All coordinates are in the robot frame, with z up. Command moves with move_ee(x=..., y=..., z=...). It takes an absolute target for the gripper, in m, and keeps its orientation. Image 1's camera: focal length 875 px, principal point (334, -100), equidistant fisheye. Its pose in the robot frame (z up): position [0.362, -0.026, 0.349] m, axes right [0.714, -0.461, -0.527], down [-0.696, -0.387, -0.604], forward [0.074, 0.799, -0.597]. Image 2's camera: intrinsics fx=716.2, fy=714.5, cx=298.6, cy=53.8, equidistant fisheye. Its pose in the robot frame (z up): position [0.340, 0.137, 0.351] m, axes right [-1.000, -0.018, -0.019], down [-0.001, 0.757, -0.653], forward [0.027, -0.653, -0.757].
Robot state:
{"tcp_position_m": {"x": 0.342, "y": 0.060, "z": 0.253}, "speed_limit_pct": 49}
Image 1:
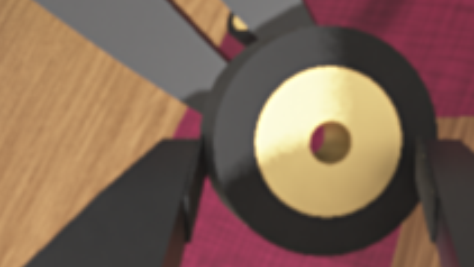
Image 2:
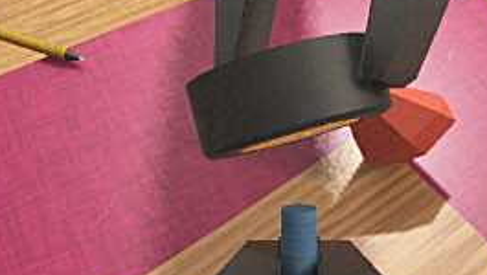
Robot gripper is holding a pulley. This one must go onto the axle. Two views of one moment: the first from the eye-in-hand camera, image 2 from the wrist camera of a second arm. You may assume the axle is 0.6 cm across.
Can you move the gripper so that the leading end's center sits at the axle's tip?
move_ee(x=0.342, y=0.072, z=0.249)
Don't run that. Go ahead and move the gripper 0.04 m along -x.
move_ee(x=0.302, y=0.060, z=0.253)
